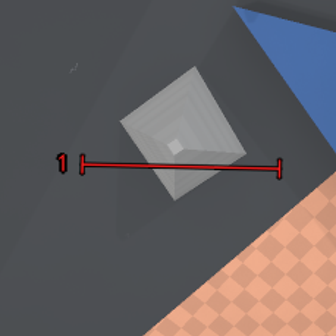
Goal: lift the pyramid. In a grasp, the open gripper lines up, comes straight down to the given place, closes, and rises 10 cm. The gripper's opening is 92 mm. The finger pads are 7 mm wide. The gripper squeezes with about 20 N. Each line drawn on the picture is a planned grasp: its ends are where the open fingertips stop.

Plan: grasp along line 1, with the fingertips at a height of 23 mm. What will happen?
It slips out as the fingers close.
